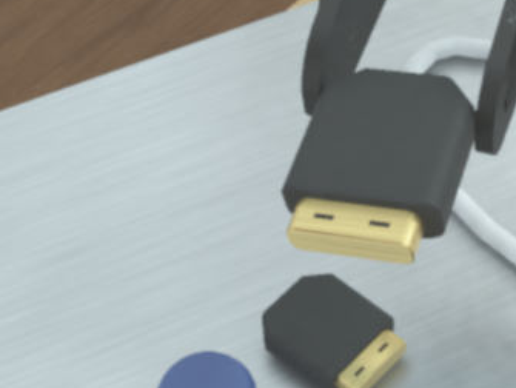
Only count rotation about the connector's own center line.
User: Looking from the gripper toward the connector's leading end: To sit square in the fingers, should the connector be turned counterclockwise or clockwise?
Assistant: Counterclockwise
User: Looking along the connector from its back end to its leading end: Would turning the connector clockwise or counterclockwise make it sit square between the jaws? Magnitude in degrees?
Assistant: Counterclockwise, 8°
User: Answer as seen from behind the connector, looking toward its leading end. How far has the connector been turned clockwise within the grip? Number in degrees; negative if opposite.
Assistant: 8
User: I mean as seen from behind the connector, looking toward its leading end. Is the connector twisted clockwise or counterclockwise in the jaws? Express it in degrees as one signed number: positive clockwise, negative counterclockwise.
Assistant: 8
